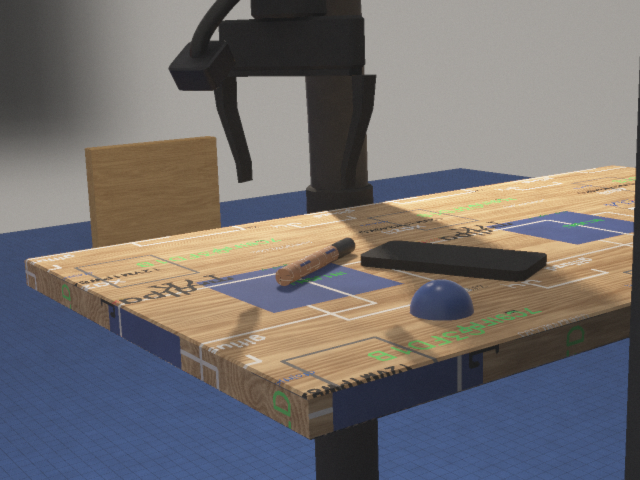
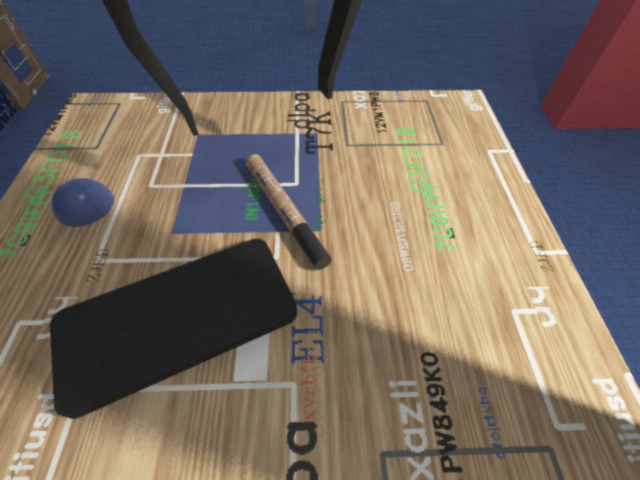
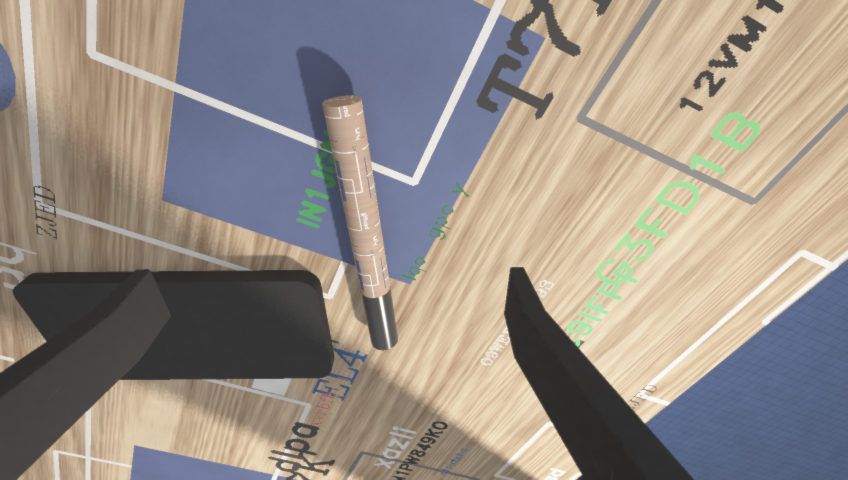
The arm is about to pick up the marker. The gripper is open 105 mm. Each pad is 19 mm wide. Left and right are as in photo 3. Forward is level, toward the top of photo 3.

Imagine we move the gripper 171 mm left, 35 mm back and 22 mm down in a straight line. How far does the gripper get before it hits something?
All the way
